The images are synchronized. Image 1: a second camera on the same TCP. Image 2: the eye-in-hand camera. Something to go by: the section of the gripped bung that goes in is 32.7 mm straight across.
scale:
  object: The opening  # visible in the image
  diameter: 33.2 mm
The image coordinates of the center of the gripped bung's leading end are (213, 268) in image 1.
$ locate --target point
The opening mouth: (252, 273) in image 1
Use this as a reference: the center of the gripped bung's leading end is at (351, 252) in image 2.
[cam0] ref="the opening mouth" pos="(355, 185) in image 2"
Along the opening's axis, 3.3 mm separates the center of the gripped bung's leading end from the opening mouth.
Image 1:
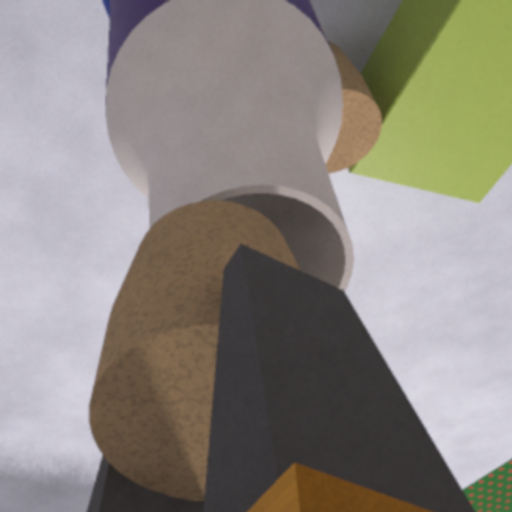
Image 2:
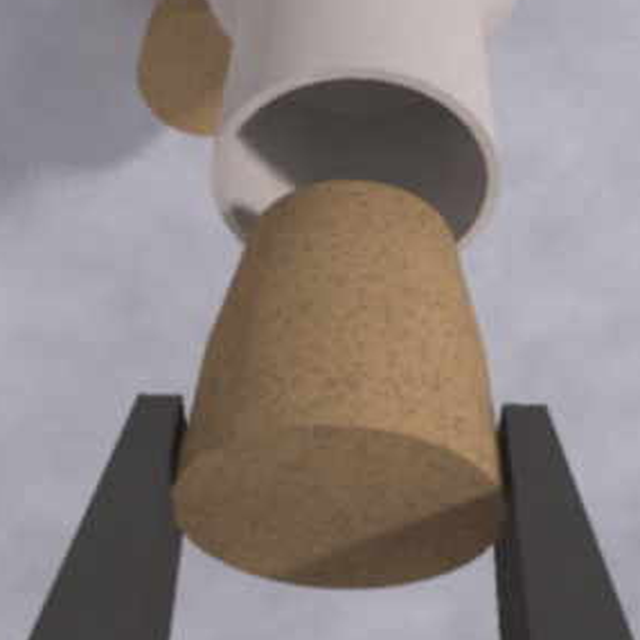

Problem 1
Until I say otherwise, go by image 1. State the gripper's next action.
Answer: Swing the gripped bung's back end 3.1 deg right and 3.5 deg to the far side, pivoting on its leading end. Move the gripped bung 6.7 mm right and 5.1 mm to the far side. Then guide it straight in.
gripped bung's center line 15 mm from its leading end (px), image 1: (214, 324)
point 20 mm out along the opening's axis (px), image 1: (266, 351)
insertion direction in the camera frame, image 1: [-0.07, -0.71, 0.70]
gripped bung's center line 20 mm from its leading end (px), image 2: (345, 384)
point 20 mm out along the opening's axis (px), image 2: (352, 304)
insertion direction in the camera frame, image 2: [0.00, -0.63, 0.77]
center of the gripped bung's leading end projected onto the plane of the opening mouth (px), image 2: (352, 234)
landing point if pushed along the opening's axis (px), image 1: (211, 256)
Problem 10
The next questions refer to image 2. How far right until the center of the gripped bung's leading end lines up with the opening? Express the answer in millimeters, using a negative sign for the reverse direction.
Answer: 0.2
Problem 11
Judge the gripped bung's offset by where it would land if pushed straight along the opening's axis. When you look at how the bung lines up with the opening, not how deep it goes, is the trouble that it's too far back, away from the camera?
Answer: Yes
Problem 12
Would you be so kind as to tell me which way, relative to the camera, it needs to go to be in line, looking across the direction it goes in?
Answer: Toward the camera
